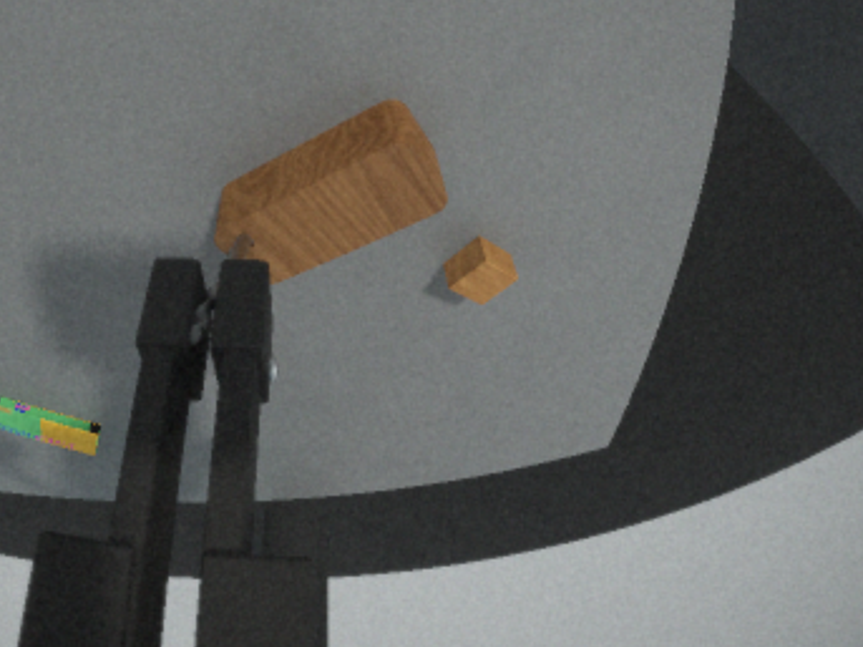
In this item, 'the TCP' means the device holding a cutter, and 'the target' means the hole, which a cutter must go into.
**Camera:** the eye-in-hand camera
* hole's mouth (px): (245, 242)
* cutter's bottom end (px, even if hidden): (244, 240)
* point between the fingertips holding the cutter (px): (216, 292)
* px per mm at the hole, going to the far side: 2.4
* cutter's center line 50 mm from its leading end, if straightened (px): (228, 399)
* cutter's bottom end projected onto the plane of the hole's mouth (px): (245, 237)
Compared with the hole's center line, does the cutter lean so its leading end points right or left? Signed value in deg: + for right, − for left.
8.3
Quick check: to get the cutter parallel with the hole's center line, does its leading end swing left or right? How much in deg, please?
left, 8.3 deg
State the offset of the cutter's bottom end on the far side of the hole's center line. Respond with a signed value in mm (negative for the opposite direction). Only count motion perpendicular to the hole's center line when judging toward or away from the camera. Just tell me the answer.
-2
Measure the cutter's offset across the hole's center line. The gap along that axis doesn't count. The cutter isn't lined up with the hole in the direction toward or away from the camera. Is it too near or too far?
Too near
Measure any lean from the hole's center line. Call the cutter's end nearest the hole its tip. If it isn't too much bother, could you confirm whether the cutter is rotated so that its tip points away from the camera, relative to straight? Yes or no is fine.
Yes
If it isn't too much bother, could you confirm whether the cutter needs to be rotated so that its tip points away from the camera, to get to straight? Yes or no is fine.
No
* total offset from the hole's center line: 2 mm
